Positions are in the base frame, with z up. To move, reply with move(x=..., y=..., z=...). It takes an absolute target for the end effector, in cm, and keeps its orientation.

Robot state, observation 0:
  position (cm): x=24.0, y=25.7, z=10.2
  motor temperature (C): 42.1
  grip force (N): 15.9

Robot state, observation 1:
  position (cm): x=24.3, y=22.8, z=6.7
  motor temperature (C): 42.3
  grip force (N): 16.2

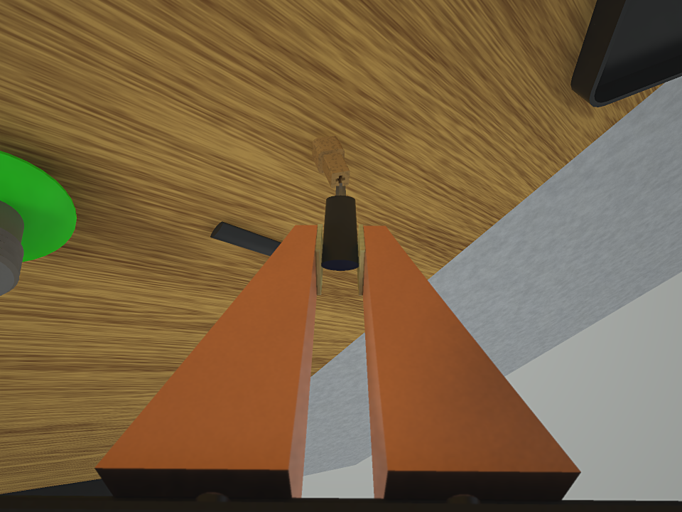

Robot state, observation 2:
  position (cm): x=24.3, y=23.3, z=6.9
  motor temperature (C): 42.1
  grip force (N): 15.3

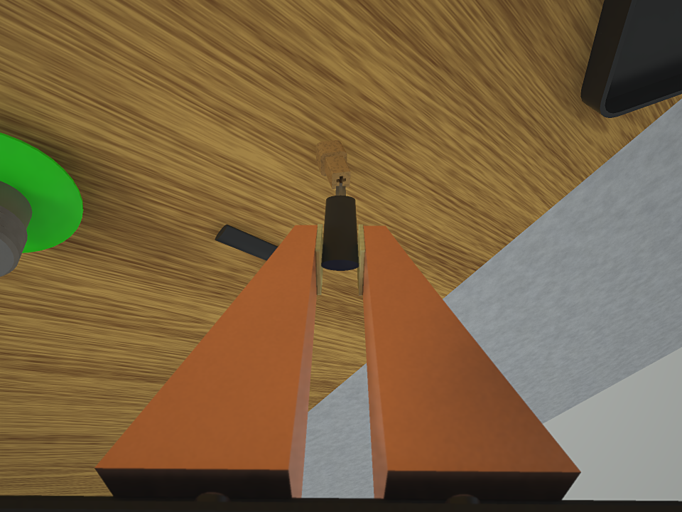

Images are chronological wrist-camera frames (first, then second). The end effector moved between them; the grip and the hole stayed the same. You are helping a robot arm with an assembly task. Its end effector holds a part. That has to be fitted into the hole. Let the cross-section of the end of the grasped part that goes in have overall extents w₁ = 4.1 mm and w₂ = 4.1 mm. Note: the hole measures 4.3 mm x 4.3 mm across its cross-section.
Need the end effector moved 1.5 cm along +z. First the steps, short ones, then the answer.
Now at x=24.3, y=23.3, z=6.9
Move by x=0.0, y=0.0, z=1.5
x: 24.3 + 0.0 = 24.3
y: 23.3 + 0.0 = 23.3
z: 6.9 + 1.5 = 8.4
Final answer: move(x=24.3, y=23.3, z=8.4)
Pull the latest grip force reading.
15.3 N
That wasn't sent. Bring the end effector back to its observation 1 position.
move(x=24.3, y=22.8, z=6.7)
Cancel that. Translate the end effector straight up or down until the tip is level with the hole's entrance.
move(x=24.3, y=23.3, z=6.4)
